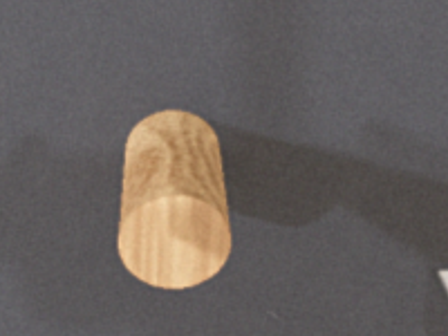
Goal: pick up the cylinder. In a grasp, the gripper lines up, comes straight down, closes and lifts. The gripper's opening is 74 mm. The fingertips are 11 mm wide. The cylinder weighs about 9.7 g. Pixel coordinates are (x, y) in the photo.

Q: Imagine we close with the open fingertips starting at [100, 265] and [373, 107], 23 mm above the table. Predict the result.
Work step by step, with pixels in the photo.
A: Way in: clear.
The fingers overlap it by 13 mm from their tips.
Width at the pads: 23 mm
Once gripped, the pads press on it head-on.
Weight: about 9.7 g
Center of mass: [173, 193], 4 mm horizontally from the middle of where it's gripped
The pads can hold that.
Answer: It's held firmly, and lifts cleanly.
